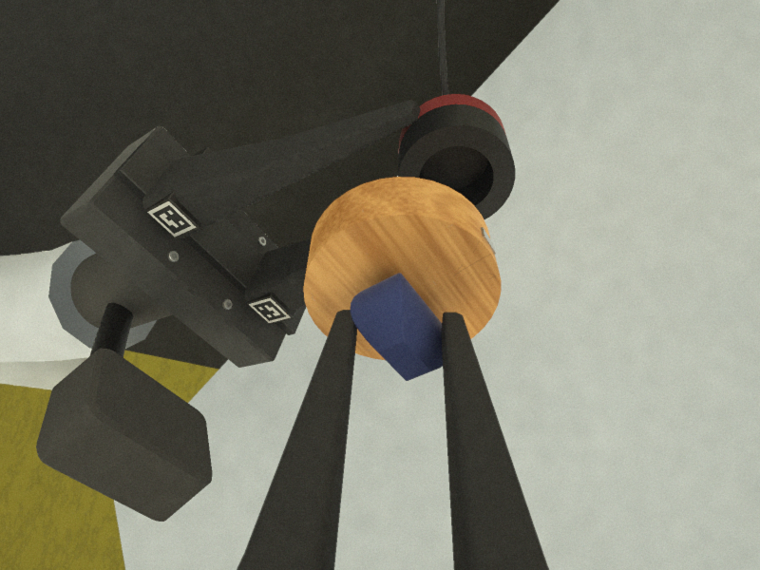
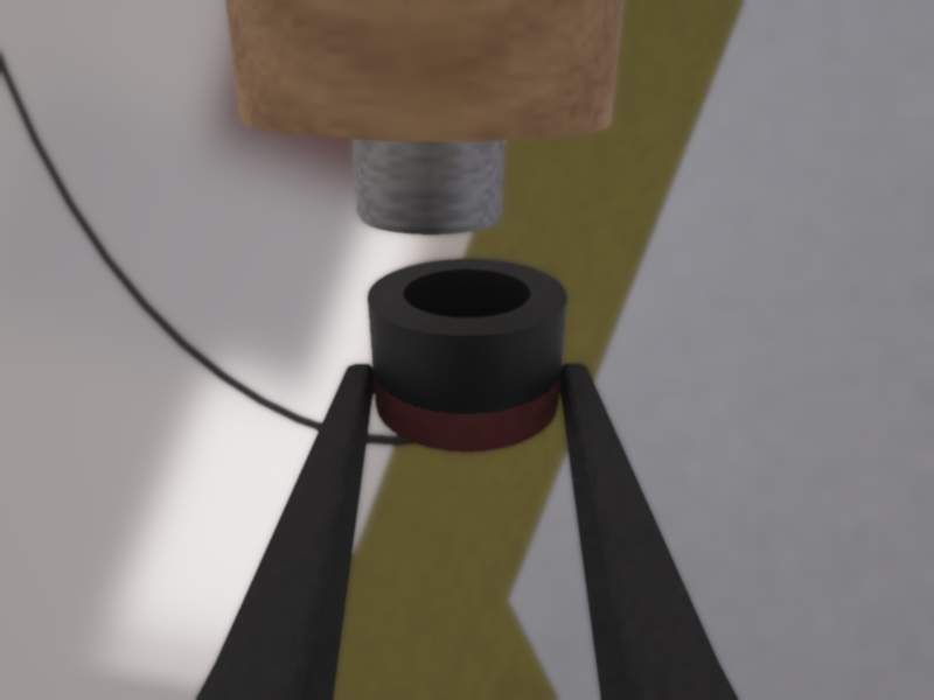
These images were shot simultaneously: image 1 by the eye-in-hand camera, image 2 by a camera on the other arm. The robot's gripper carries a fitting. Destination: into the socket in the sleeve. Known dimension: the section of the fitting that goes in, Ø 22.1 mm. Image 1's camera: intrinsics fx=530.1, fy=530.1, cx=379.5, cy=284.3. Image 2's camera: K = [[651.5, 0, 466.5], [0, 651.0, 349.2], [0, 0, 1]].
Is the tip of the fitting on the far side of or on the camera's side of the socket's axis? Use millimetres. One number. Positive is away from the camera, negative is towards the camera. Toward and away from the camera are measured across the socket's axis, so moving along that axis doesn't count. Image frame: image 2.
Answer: -18
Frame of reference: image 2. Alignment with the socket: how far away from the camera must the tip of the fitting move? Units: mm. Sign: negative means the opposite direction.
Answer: 18
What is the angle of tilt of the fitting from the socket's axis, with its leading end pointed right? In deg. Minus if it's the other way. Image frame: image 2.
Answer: -1
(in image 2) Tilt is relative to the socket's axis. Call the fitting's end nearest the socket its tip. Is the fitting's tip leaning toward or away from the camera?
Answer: It's leaning toward the camera.
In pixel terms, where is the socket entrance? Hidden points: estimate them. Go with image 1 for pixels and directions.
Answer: [455, 180]
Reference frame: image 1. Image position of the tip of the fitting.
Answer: [398, 226]
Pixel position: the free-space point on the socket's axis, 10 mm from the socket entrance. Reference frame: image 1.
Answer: [458, 196]
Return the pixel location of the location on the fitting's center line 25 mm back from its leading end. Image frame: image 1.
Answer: [401, 280]
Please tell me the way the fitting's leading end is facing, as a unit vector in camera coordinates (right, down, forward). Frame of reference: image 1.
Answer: [0.00, -0.66, 0.75]
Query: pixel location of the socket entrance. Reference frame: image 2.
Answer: [466, 291]
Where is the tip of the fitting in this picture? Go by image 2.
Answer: [429, 217]
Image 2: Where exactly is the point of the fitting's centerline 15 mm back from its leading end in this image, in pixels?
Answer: [428, 113]
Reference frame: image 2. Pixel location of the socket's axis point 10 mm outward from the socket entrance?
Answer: [466, 241]
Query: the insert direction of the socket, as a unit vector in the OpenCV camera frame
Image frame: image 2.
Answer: [0.00, 0.89, 0.46]
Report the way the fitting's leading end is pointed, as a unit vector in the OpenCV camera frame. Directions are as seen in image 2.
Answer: [-0.02, 0.90, 0.43]
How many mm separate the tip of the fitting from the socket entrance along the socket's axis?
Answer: 20 mm
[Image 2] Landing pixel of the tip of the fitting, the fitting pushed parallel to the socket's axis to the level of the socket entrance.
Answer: [432, 333]
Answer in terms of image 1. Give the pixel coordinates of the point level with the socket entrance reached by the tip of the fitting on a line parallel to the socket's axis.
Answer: [399, 192]
